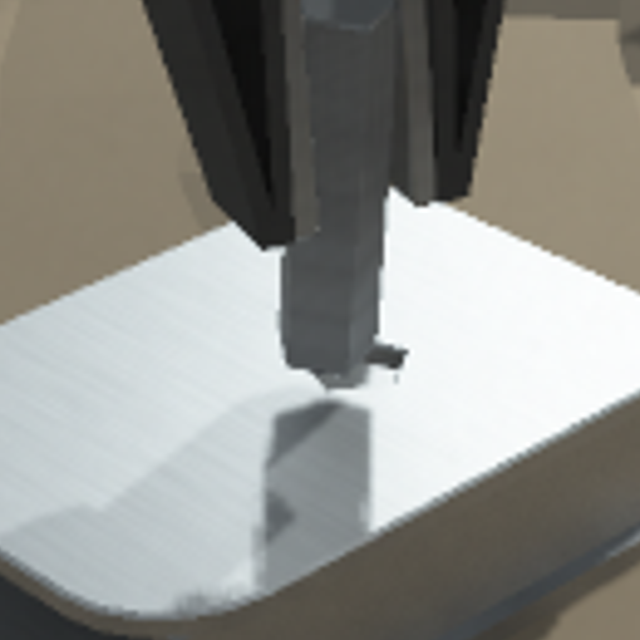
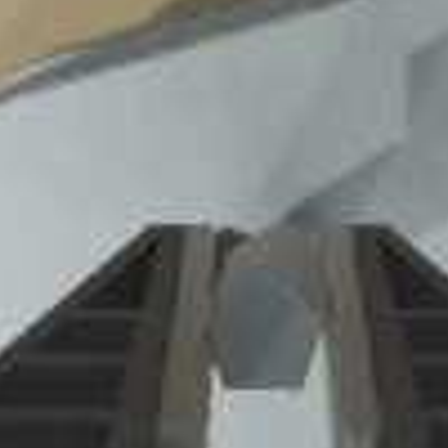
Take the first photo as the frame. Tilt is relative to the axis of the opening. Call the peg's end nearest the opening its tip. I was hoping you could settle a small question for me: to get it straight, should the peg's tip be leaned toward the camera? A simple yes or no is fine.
Yes

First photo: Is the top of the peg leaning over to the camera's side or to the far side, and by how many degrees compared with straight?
To the camera's side, 9 degrees.

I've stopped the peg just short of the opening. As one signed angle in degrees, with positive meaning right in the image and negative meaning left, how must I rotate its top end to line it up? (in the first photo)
-6°

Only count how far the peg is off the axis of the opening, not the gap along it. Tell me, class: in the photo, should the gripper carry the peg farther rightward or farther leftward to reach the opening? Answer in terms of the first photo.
It should carry it farther rightward.

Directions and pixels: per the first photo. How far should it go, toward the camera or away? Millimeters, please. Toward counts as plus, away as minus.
-3.1 mm

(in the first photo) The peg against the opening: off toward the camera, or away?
toward the camera

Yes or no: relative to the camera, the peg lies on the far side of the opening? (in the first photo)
No

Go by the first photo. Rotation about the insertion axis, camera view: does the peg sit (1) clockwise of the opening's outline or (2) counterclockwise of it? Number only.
1
